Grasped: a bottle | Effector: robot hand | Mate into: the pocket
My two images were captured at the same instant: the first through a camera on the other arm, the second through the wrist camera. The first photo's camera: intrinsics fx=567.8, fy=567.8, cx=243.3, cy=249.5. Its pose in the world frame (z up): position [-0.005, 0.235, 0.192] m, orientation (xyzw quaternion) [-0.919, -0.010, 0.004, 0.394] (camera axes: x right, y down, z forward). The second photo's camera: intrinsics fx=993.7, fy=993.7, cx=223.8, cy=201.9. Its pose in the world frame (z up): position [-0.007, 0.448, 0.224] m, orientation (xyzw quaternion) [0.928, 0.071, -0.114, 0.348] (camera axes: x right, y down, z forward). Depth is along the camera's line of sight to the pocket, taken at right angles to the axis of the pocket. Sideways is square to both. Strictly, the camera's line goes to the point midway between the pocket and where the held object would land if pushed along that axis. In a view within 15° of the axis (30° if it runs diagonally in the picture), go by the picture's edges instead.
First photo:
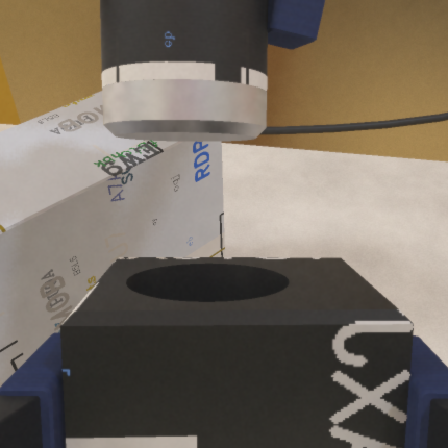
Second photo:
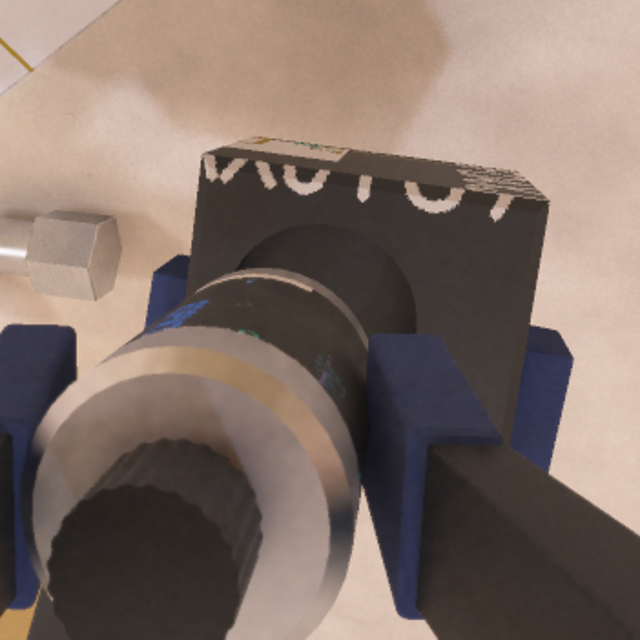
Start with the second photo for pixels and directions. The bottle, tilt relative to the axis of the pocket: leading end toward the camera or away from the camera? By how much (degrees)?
3° away
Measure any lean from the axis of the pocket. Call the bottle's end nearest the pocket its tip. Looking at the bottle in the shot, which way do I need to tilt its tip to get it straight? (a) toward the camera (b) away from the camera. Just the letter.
a
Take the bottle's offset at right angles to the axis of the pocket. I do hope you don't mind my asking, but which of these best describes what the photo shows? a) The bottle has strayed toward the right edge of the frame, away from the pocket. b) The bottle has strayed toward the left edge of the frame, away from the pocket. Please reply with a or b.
b
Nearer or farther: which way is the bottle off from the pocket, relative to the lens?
Farther
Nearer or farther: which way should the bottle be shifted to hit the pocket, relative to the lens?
Nearer
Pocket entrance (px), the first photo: [208, 279]
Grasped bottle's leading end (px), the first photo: [186, 137]
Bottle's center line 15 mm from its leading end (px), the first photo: [185, 59]
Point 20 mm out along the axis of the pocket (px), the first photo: [208, 184]
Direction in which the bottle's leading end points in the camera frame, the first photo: [-0.01, 0.99, 0.13]
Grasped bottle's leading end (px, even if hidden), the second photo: [267, 372]
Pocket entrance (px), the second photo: [318, 319]
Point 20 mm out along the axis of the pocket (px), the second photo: [305, 349]
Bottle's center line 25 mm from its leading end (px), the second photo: [238, 420]
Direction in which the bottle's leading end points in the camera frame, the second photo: [0.19, -0.07, 0.98]
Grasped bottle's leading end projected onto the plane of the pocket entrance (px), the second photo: [292, 325]
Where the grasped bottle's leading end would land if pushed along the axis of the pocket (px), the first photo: [187, 281]
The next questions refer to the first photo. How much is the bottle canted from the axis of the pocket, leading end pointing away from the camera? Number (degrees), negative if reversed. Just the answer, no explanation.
-3
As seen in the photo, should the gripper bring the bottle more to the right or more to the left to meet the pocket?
It should bring it more to the right.
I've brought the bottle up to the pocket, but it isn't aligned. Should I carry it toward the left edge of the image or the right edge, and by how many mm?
The right edge, 4 mm
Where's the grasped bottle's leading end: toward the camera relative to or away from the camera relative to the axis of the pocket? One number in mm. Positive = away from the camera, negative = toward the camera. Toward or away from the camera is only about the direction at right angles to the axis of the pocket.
-2
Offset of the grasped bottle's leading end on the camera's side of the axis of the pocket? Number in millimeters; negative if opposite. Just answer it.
+2
